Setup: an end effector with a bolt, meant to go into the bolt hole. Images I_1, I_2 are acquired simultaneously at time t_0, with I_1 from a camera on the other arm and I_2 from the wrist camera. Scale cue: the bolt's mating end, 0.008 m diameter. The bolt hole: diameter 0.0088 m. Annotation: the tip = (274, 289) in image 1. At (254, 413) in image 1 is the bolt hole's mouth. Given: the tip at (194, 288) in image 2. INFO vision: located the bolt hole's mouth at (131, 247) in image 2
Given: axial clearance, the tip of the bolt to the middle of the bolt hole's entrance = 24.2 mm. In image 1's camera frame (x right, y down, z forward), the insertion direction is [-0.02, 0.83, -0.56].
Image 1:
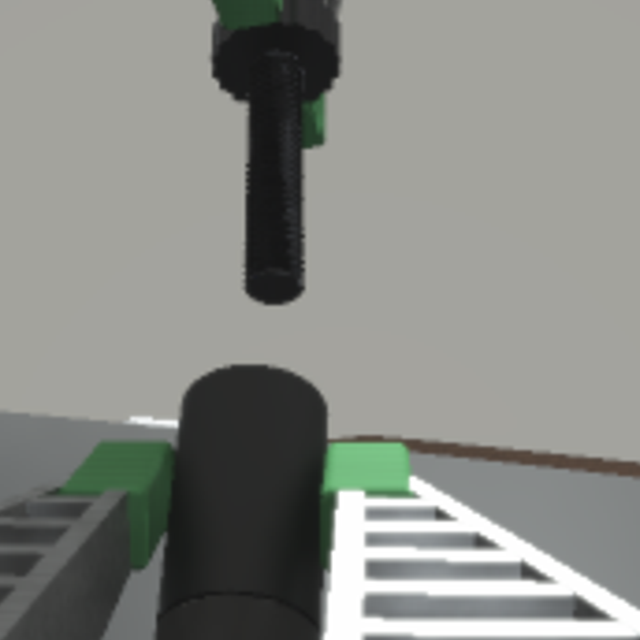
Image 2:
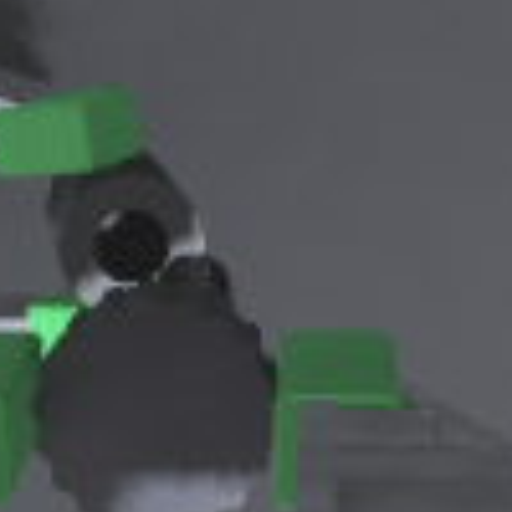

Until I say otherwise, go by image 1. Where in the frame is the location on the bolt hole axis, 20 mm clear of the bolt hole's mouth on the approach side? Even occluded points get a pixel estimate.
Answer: (264, 289)
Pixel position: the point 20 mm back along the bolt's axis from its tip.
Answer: (275, 170)
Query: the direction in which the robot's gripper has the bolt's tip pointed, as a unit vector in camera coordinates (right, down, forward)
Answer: [0.02, 0.92, -0.39]
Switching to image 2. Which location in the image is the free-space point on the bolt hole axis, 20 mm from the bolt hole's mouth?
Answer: (149, 282)
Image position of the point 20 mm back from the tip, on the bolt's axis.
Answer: (180, 334)
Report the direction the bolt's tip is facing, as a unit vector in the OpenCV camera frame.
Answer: [0.03, -0.33, 0.94]
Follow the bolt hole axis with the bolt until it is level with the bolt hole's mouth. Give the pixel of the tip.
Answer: (168, 245)
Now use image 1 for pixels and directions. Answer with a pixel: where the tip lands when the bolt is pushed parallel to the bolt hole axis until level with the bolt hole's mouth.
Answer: (263, 435)
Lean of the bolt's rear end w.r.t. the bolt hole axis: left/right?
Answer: left
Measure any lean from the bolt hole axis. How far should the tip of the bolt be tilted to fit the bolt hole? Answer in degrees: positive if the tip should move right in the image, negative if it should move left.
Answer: -3°
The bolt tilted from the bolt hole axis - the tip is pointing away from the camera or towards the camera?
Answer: away
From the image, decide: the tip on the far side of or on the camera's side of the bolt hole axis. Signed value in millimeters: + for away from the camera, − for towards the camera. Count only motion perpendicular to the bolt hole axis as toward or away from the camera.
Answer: 4.1
